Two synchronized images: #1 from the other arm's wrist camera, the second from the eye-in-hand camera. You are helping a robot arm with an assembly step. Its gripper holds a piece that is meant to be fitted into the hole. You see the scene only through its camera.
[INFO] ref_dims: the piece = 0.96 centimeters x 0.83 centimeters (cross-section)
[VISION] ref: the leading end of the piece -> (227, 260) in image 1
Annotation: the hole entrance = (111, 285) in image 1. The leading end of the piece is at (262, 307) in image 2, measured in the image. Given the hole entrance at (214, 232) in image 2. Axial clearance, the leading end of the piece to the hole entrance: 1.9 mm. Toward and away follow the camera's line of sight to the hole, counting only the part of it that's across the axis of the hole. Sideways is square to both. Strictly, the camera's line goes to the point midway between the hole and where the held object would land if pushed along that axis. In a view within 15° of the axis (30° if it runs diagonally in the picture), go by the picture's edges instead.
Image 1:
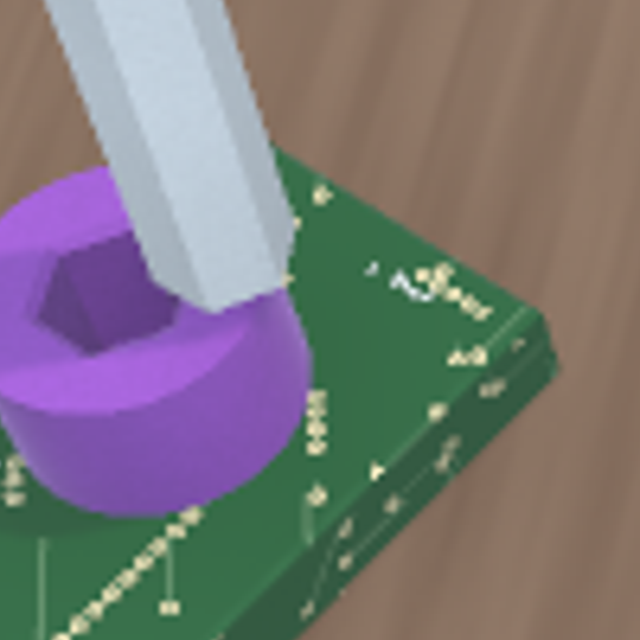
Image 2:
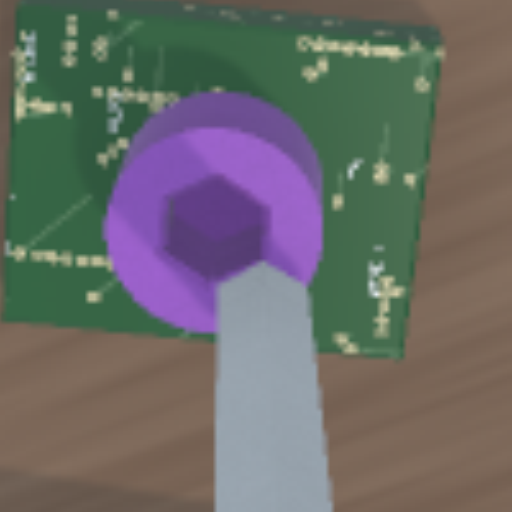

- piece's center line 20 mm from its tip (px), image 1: (154, 55)
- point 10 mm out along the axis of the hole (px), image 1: (67, 193)
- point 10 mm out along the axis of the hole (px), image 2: (207, 271)
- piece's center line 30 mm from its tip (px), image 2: (268, 453)
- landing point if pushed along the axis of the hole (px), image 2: (262, 299)
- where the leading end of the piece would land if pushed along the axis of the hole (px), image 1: (235, 277)
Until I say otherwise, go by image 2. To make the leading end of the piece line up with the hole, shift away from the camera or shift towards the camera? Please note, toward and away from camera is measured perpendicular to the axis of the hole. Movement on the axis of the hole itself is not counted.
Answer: towards
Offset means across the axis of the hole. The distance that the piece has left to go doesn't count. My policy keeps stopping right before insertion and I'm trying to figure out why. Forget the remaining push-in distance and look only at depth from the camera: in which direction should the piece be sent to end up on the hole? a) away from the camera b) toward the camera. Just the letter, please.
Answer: b
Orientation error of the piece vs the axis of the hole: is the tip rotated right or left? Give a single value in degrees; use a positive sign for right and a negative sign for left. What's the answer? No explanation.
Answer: -3
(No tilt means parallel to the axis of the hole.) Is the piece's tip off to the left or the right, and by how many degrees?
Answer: The left, 3°
